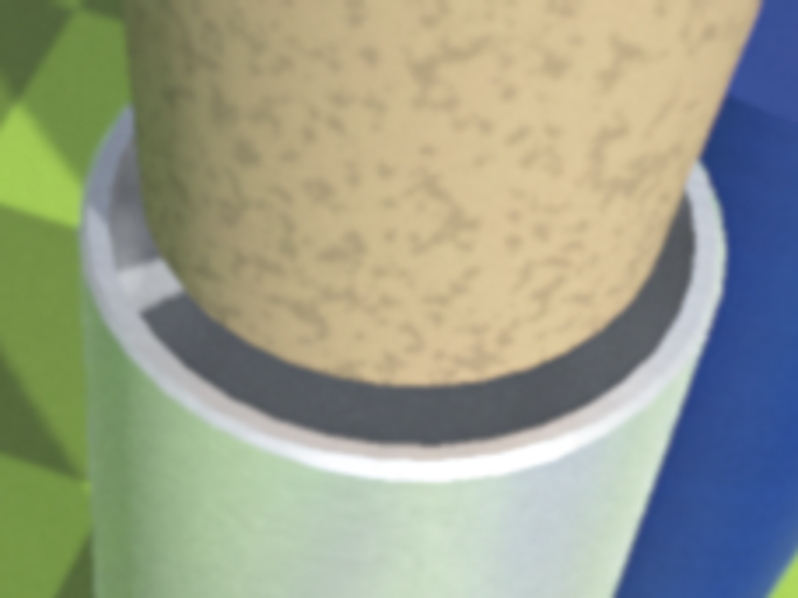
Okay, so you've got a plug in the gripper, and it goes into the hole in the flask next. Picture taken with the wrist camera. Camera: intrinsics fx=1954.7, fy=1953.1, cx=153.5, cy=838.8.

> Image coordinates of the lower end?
[402, 181]
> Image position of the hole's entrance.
[401, 215]
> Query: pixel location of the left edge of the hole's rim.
[113, 180]
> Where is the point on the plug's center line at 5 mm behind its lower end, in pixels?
[414, 96]
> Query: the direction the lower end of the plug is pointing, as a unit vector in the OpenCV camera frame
[0.00, 0.47, 0.88]
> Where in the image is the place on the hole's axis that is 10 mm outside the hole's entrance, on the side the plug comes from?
[426, 43]
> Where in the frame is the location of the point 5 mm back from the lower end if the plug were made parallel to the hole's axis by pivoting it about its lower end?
[414, 96]
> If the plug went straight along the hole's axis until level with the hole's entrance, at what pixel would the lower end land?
[397, 212]
